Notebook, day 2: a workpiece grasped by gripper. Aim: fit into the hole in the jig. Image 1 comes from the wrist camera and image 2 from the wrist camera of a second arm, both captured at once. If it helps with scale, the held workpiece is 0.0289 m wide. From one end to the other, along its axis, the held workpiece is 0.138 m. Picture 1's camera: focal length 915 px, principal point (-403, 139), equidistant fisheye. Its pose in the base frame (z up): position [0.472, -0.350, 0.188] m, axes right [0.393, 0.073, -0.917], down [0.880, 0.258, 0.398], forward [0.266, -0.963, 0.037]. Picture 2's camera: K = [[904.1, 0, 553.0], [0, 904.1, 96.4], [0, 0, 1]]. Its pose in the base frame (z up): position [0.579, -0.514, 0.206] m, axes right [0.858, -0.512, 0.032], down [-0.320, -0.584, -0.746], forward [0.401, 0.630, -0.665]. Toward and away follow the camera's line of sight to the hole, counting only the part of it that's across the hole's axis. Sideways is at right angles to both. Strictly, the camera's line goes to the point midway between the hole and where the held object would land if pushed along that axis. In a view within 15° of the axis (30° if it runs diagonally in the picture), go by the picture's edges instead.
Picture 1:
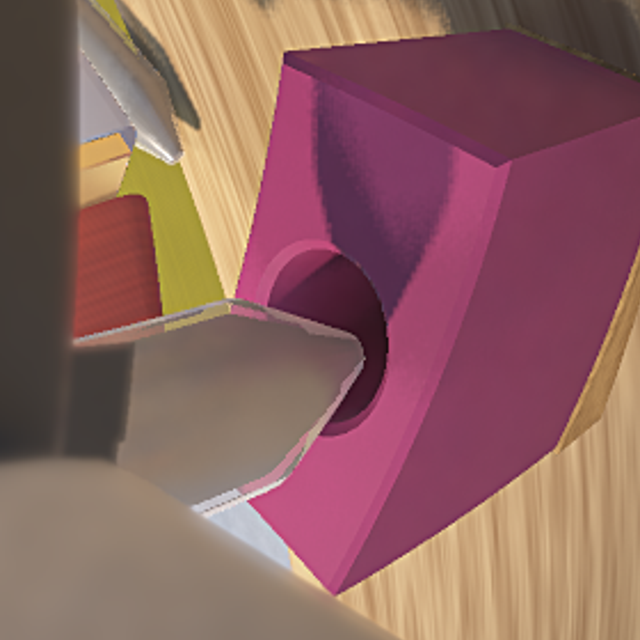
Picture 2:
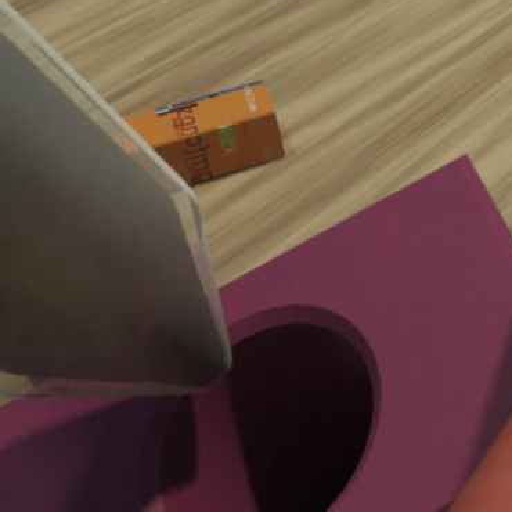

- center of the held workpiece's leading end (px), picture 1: (348, 355)
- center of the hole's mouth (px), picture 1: (316, 339)
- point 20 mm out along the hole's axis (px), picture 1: (239, 367)
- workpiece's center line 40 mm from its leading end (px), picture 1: (171, 421)
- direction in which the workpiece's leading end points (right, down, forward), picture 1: [0.99, -0.11, 0.08]
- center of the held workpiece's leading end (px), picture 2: (207, 367)
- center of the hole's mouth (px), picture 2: (258, 424)
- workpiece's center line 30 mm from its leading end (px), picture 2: (59, 255)
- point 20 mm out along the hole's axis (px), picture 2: (170, 360)
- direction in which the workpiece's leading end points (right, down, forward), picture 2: [0.26, 0.63, 0.73]
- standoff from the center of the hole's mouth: 0.0034 m
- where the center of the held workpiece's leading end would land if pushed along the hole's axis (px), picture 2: (220, 377)
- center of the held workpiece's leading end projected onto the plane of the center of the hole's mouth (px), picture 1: (360, 350)
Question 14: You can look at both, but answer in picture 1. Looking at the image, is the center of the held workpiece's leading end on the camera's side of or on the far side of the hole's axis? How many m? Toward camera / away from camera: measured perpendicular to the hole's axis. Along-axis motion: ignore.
camera's side, 0.0093 m
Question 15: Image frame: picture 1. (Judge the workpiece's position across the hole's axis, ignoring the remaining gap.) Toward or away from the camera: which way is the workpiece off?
Toward the camera
